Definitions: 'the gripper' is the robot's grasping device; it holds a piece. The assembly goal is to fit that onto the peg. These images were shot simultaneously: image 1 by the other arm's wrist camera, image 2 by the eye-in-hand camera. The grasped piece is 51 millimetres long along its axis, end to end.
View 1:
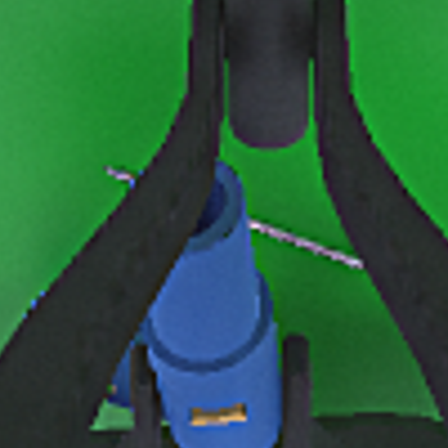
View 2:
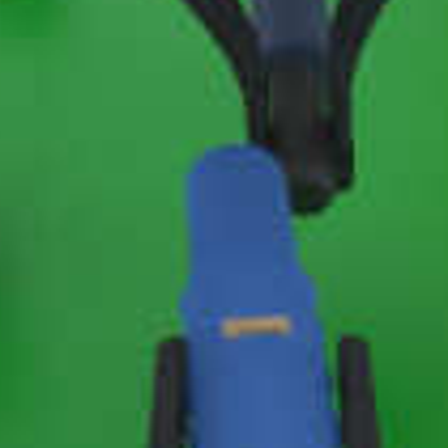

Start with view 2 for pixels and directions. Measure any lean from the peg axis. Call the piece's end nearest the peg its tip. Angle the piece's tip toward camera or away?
away
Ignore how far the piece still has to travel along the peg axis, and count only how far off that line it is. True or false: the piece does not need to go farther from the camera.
False
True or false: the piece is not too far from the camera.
True
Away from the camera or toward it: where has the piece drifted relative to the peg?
Toward it
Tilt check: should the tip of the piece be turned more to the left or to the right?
right
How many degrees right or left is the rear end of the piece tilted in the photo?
4° right.
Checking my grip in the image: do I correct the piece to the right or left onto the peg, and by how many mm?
Right, 9 mm
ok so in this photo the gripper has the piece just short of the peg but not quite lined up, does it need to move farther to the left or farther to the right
farther to the right
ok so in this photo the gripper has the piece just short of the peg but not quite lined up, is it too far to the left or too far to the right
too far to the left
